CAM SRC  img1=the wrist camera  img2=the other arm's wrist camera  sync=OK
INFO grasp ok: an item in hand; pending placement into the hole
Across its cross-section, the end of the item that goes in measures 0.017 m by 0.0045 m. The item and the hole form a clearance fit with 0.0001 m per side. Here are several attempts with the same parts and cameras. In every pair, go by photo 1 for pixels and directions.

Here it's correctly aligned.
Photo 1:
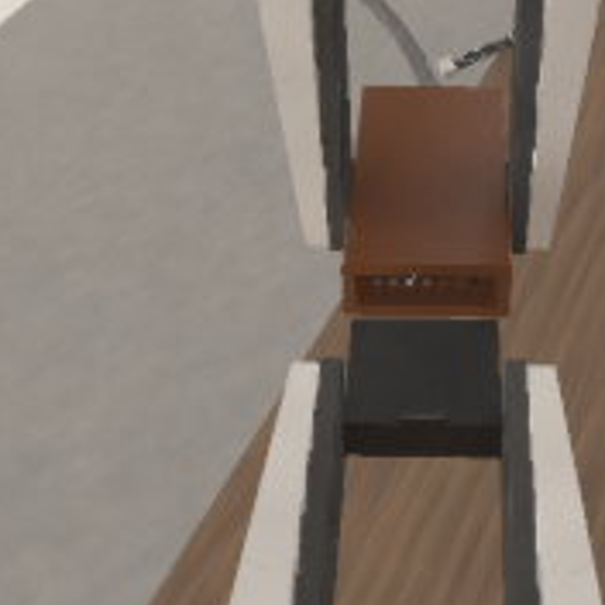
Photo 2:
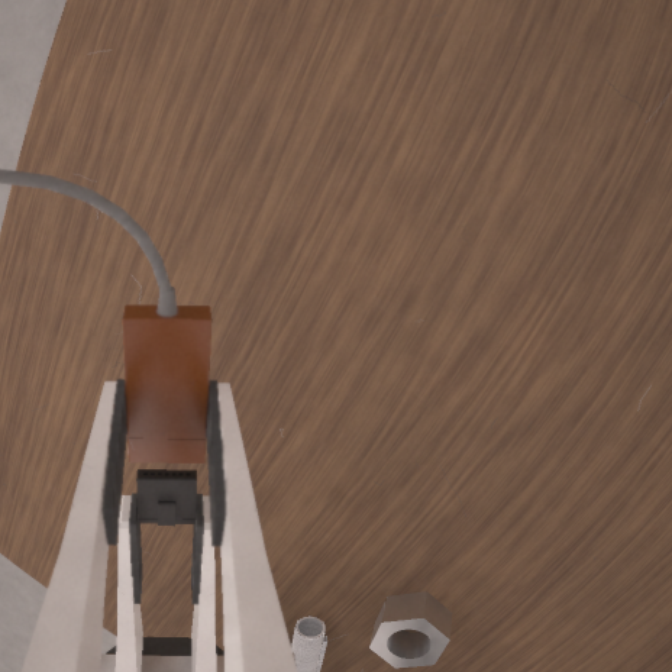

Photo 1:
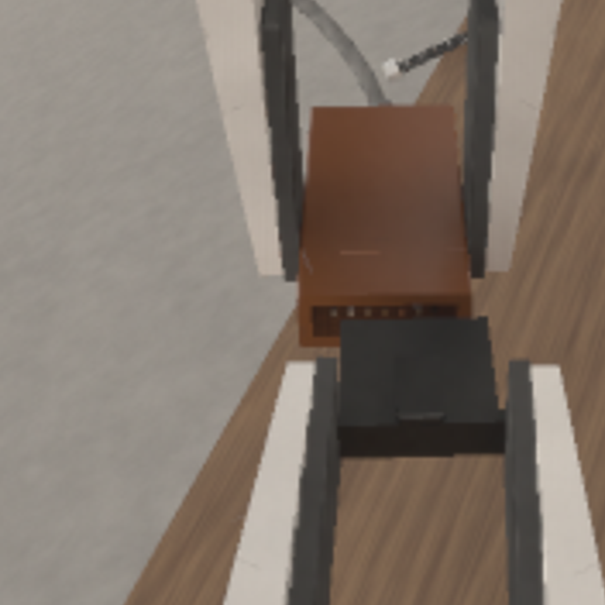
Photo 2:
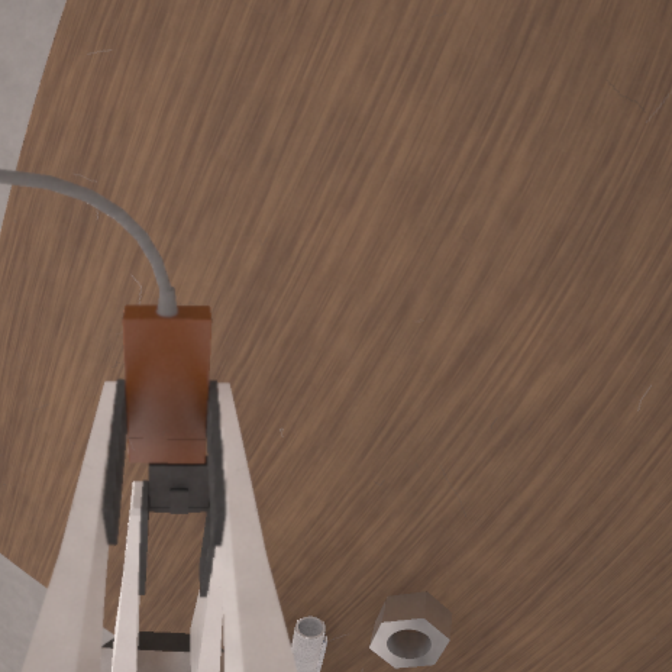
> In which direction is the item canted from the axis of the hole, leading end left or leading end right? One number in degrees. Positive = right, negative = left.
-0.7
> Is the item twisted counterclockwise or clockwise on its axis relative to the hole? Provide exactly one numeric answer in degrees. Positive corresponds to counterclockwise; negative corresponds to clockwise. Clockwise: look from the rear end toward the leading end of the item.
0.0
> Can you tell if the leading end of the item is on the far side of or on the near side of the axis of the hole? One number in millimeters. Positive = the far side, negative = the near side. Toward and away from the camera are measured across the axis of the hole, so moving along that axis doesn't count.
-0.1
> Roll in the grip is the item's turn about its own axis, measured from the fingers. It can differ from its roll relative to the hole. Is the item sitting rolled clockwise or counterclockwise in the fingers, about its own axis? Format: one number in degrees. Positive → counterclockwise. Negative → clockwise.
0.0
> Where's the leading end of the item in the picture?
[414, 331]
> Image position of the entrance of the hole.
[384, 320]

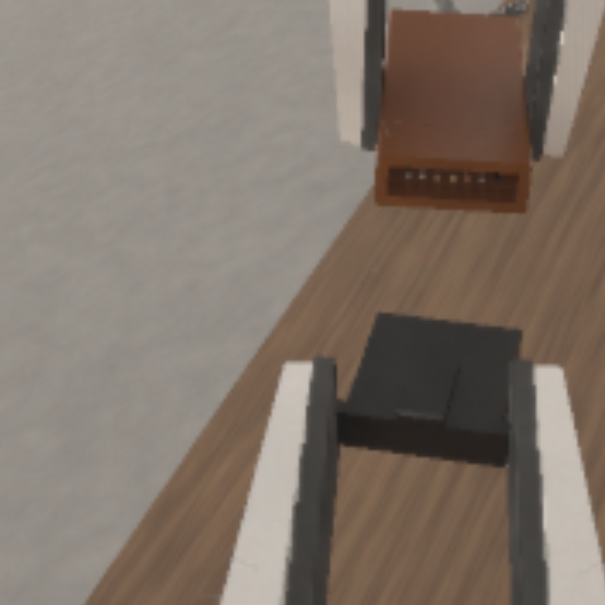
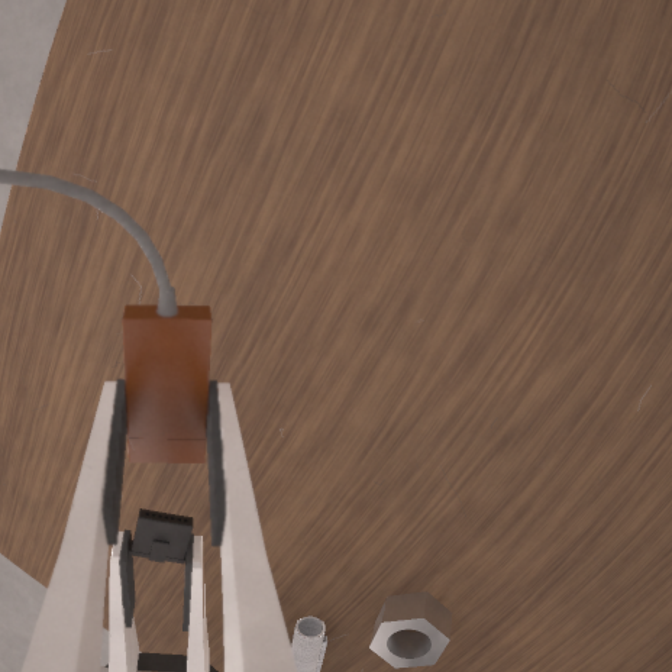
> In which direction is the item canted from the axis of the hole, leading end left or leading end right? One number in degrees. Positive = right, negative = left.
9.7
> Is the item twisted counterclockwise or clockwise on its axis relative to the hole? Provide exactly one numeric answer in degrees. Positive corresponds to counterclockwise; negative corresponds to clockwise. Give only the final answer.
3.2
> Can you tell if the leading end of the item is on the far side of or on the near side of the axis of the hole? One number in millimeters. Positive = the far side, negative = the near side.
2.2
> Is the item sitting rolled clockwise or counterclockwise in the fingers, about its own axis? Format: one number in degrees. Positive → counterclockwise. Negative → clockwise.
-0.1
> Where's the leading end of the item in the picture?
[449, 333]
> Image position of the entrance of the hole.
[452, 184]

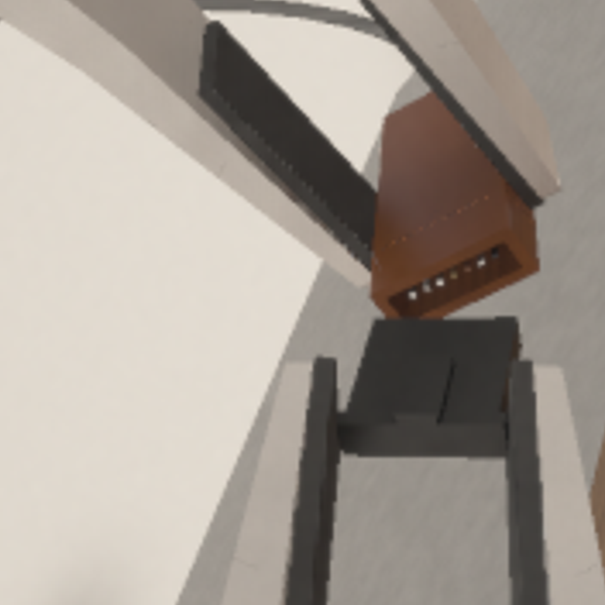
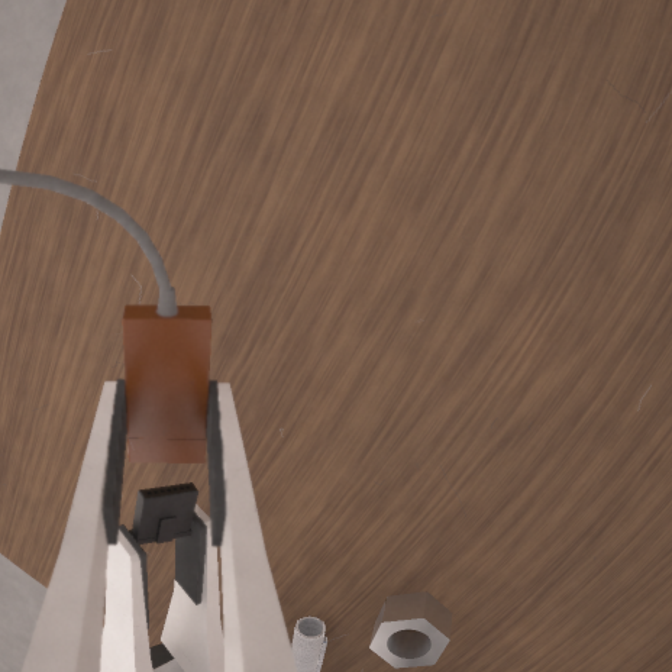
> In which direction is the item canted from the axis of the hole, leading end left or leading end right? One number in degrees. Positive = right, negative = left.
9.1
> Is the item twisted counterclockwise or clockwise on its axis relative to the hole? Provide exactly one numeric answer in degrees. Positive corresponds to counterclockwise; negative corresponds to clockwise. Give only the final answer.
-23.0
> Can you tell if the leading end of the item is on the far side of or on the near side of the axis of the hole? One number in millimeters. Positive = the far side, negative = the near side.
-2.3
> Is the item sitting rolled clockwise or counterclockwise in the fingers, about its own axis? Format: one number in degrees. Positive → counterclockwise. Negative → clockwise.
9.6
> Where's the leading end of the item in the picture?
[448, 330]
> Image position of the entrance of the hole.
[453, 283]

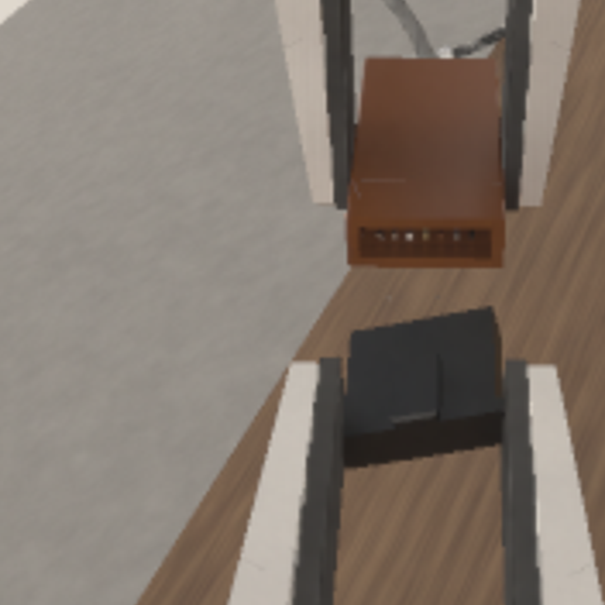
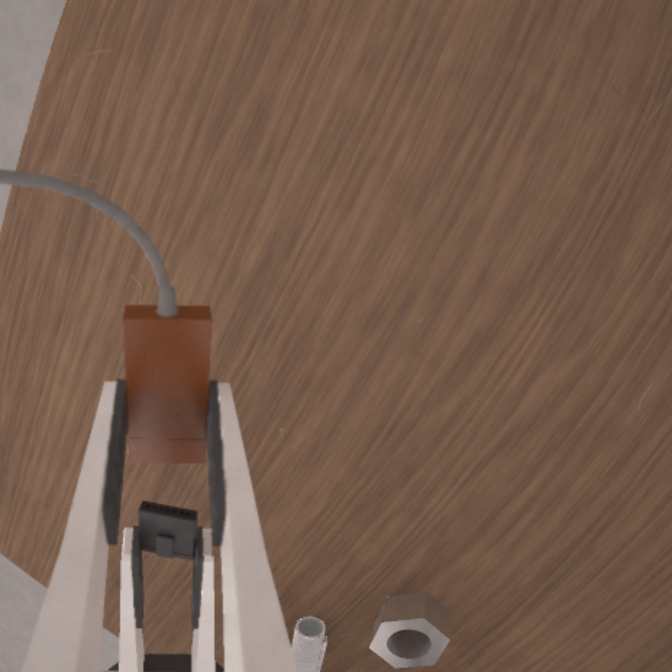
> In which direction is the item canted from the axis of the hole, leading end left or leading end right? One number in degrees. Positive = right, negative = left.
0.0
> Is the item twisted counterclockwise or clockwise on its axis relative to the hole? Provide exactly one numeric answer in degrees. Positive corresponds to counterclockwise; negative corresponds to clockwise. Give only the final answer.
14.4
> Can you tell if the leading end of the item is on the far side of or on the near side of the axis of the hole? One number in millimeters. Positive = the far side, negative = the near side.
-2.1
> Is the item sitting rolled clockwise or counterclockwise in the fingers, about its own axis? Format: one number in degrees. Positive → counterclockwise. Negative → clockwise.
14.4
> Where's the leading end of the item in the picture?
[425, 331]
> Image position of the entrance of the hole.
[425, 243]

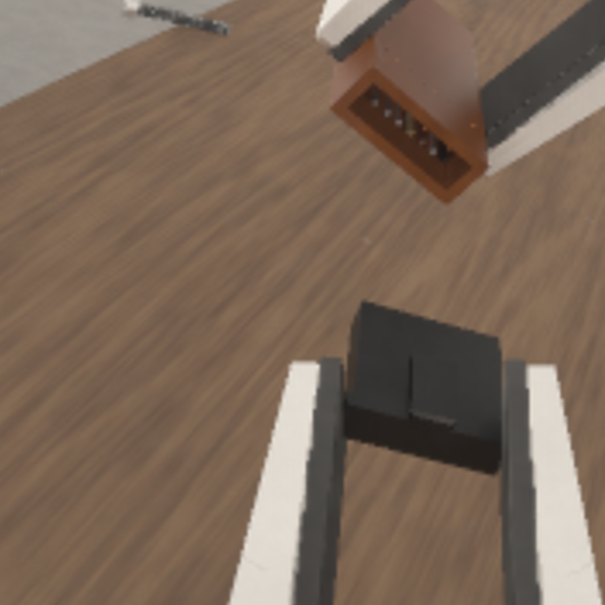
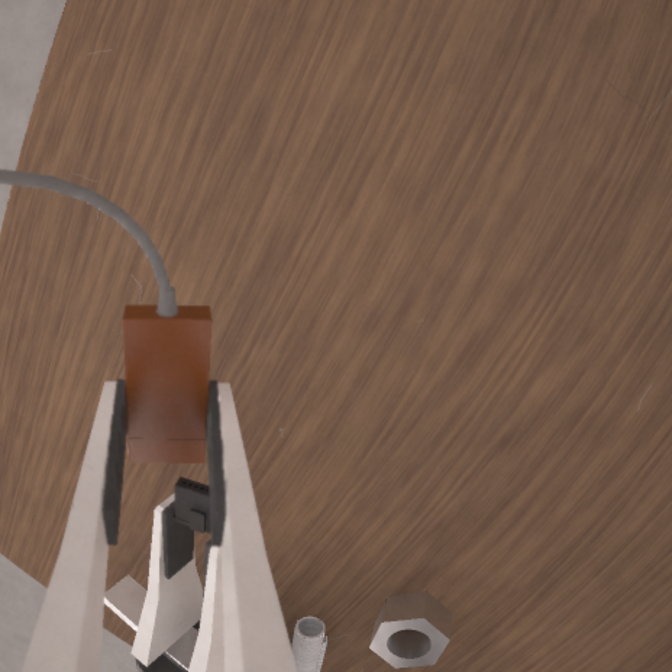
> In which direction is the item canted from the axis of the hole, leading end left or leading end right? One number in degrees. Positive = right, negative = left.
2.3
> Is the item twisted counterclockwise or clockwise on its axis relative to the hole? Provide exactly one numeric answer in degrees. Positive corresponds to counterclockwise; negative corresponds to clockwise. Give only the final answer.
25.0
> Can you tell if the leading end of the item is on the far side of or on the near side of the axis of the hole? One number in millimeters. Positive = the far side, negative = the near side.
14.1
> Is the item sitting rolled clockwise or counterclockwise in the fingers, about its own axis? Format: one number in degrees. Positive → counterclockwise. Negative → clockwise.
-18.8
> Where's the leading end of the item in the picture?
[425, 331]
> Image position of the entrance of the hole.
[410, 138]
